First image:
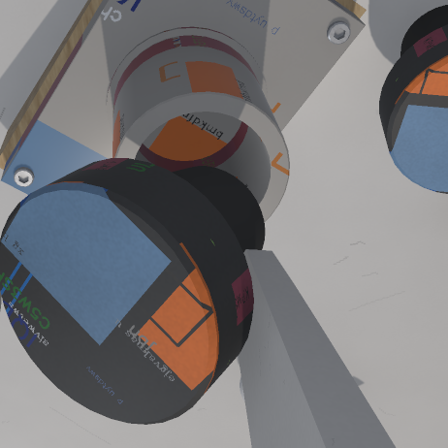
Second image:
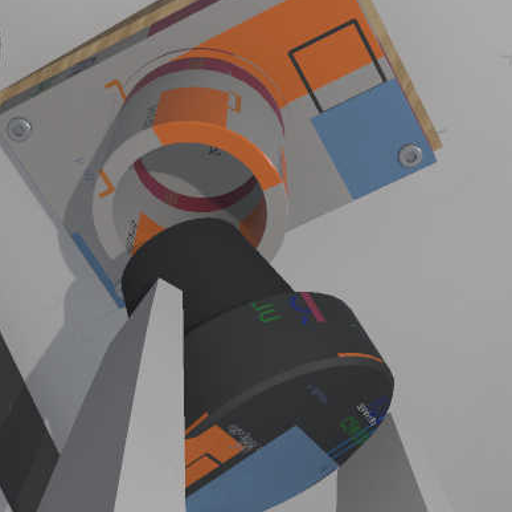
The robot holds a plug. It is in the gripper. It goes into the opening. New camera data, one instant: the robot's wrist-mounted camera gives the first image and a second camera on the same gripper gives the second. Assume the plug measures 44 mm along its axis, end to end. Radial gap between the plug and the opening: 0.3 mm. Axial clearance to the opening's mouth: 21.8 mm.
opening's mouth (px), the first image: (200, 176)
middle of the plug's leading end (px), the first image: (210, 222)
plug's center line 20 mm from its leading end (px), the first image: (163, 258)
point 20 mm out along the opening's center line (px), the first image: (209, 218)
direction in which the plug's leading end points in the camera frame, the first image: [0.55, -0.36, 0.75]
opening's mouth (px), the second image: (189, 213)
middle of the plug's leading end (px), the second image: (182, 264)
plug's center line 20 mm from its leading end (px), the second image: (223, 342)
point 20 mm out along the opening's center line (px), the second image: (183, 259)
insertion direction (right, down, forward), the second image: [0.00, -0.40, 0.92]
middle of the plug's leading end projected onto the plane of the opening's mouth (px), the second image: (190, 214)
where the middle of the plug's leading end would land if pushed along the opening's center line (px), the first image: (200, 176)
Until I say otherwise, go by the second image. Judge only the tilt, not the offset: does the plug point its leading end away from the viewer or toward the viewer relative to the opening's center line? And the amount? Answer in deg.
19 degrees toward
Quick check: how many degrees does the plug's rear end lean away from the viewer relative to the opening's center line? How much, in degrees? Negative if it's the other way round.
19
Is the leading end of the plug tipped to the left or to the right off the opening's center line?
left
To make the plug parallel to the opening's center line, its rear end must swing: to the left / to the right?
left
